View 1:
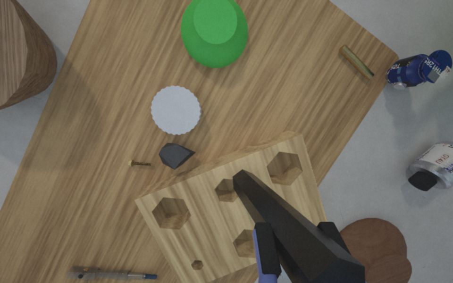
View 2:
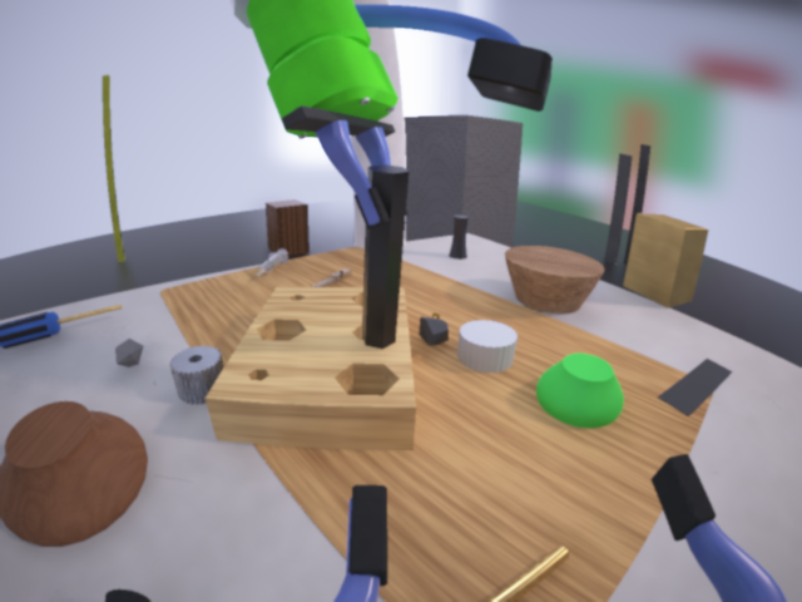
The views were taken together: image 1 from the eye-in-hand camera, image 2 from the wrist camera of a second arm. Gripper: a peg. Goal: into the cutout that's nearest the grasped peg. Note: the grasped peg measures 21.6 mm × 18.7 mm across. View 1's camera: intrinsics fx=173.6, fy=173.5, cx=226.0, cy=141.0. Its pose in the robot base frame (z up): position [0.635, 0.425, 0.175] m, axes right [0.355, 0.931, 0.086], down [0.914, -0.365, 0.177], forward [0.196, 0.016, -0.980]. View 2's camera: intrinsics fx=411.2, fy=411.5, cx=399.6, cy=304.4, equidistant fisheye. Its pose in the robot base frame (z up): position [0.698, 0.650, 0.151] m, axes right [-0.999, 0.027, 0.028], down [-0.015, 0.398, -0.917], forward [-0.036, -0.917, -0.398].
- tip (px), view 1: [243, 181]
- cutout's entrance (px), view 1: [228, 191]
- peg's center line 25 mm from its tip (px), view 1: [252, 191]
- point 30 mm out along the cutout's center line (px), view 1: [232, 209]
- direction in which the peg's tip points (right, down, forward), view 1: [-0.18, -0.10, 0.98]
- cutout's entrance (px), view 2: [370, 331]
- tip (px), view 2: [378, 338]
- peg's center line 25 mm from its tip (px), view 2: [380, 303]
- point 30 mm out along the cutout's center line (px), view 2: [370, 288]
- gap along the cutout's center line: 3 mm
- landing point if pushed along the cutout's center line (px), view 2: [378, 343]
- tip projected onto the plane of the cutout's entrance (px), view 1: [242, 179]

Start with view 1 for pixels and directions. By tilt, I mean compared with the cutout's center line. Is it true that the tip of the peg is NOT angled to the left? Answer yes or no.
no

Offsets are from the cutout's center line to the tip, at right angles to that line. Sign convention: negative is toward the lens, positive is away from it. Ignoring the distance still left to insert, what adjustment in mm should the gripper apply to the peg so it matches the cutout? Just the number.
6

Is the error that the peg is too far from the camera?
No

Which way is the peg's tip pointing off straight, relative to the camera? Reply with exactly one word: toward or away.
away

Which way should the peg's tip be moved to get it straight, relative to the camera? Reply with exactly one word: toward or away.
toward

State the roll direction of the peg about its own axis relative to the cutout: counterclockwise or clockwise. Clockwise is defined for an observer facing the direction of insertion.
clockwise

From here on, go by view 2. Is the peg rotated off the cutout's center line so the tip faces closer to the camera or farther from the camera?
farther

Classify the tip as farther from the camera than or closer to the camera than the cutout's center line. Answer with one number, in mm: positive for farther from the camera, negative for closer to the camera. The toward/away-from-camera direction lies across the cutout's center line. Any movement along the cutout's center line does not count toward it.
-16

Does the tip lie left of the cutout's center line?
no

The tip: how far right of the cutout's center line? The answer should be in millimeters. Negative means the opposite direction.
5
